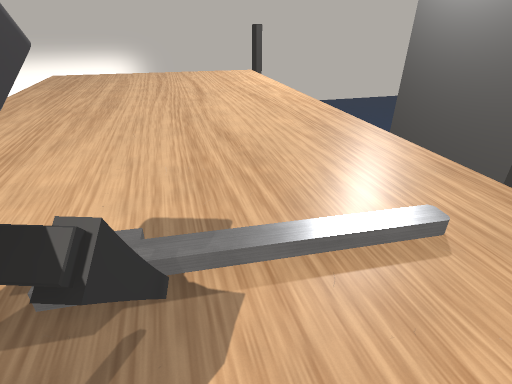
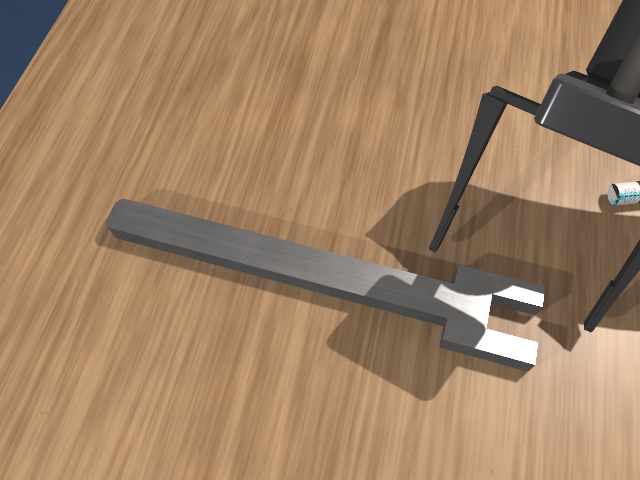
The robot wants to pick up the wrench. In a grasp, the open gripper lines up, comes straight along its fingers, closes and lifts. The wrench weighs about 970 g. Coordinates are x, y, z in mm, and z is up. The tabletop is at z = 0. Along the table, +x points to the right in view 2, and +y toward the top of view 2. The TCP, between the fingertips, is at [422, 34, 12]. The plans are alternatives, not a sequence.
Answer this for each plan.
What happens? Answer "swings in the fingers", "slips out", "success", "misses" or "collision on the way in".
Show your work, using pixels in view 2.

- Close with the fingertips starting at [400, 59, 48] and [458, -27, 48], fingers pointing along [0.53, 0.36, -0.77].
Open fingertips: [481, 226] and [606, 359]
Their height above the table: 48 mm
Way in: clear.
Between the pads: nothing. They close 39 mm short of it.
Answer: misses

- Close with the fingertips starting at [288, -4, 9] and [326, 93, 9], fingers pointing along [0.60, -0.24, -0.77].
Open fingertips: [303, 342] and [360, 212]
Their height above the table: 9 mm
Way in: clear.
The fingers overlap it by 12 mm from their tips.
Width at the pads: 26 mm
Once gripped, the pads press on it about 5° from head-on.
Weight: about 970 g
Center of mass: [334, 275]
The pads can hold that.
Answer: success

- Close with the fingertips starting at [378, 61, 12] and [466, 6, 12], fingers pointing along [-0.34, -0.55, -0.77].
Open fingertips: [436, 250] and [583, 325]
Their height above the table: 12 mm
Way in: clear.
The fingers overlap it by 9 mm from their tips.
They meet a corner or a slope.
That's too steep for friction to hold.
Answer: slips out

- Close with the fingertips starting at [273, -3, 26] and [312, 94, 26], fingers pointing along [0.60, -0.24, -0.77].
Open fingertips: [279, 331] and [340, 198]
Their height above the table: 26 mm
Way in: clear.
Between the pads: nothing. They close 10 mm short of it.
Answer: misses

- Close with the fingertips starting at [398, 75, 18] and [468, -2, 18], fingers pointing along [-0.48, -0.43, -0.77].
Open fingertips: [466, 228] and [592, 335]
Their height above the table: 18 mm
Way in: clear.
The fingers overlap it by 1 mm from their tips.
They meet a corner or a slope.
That's too steep for friction to hold.
Answer: slips out

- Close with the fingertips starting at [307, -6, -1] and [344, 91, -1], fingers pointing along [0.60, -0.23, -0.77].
Open fingertips: [333, 351] and [383, 222]
Their height above the table: -1 mm
Way in: a finger hits the table at [321, 347].
Answer: collision on the way in
